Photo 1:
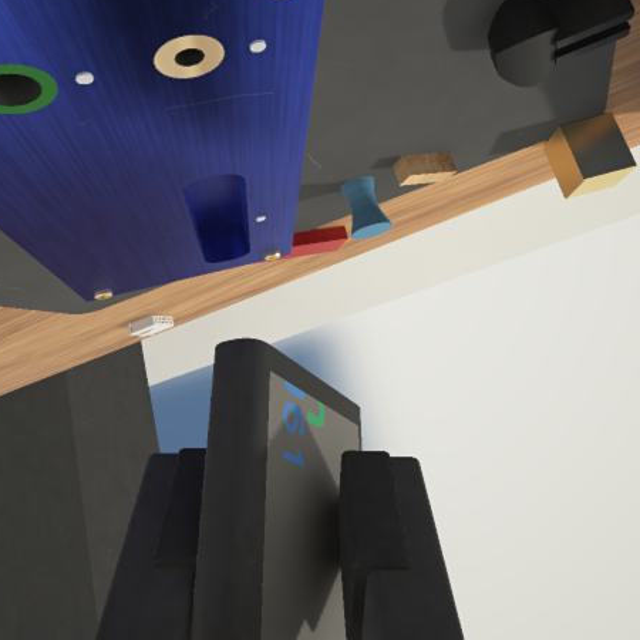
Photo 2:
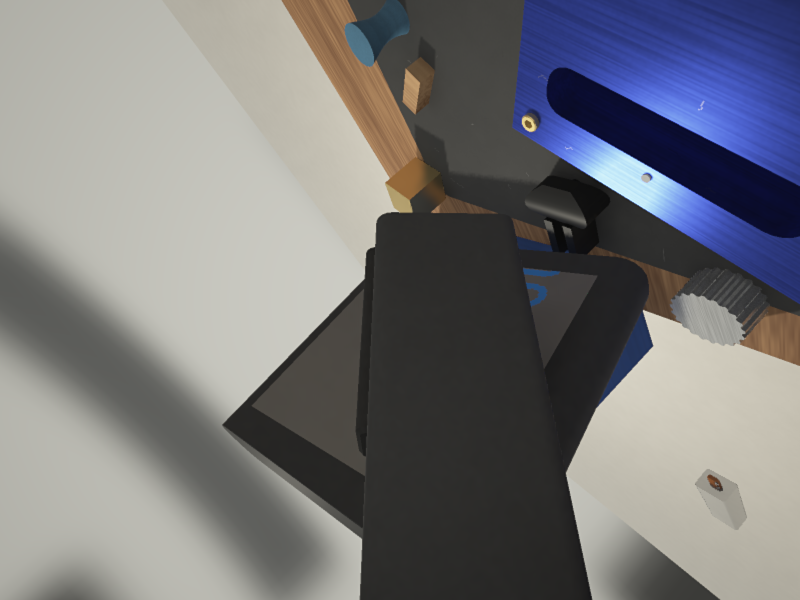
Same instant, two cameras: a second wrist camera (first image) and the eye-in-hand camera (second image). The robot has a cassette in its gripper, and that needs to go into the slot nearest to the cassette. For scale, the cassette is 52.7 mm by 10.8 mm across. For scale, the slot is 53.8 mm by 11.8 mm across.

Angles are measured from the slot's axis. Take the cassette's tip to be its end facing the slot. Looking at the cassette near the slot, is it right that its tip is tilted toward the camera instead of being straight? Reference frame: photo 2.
No

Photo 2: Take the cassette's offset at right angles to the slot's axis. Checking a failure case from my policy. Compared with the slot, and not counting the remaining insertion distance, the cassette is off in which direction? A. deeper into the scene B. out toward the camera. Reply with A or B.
A

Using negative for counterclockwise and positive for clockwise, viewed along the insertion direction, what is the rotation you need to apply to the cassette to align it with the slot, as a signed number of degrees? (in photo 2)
+28°

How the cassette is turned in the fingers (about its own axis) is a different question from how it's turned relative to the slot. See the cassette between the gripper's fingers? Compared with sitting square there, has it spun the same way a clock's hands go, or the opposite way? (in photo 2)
It has spun the opposite way to a clock's hands, by 28°.
